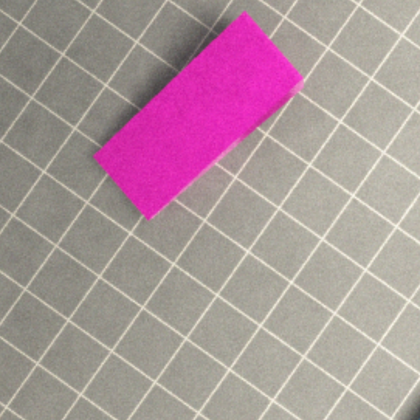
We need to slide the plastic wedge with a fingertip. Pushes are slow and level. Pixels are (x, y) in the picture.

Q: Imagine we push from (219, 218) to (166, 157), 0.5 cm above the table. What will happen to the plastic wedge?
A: It slides, and turns clockwise by about 25° (seen from above).
